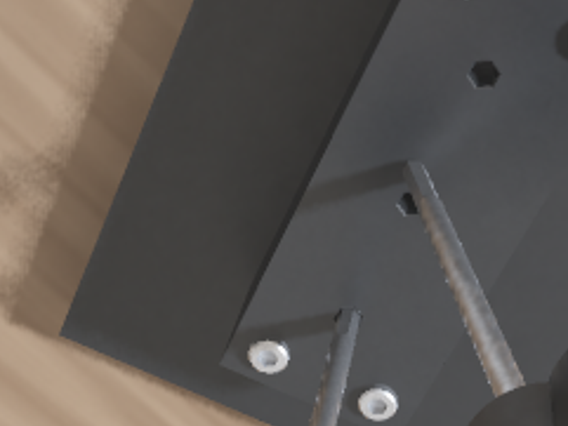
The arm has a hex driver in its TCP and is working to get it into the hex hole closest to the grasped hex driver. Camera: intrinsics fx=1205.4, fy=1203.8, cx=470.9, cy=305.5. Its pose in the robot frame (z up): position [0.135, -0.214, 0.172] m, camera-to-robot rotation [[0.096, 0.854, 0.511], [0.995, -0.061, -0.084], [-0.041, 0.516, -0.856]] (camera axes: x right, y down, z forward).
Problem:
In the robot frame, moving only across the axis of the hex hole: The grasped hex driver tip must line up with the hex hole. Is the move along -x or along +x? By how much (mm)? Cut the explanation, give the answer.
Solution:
5.0 mm +x
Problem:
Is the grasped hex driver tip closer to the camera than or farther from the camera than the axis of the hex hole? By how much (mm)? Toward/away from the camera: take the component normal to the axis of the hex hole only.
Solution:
5.1 mm closer
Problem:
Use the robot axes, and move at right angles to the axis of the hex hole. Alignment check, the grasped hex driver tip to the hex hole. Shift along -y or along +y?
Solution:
-y
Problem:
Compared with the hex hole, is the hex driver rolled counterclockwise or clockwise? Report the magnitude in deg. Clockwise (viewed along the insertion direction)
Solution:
3° clockwise
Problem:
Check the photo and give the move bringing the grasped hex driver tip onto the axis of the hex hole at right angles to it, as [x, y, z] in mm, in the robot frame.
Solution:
[5.0, -0.8, 0.0]
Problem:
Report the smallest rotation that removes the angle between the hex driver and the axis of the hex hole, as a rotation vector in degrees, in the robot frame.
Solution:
[16, -4, 0]
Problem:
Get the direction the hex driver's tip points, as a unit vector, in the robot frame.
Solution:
[-0.07, -0.27, -0.96]
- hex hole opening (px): (412, 204)
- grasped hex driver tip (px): (413, 170)
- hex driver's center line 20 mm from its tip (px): (448, 248)
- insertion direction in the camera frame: [0.04, -0.52, 0.86]
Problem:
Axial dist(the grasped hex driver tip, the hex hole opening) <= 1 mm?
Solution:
yes
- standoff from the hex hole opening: 0.5 mm
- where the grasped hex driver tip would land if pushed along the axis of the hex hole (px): (413, 168)
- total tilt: 16°
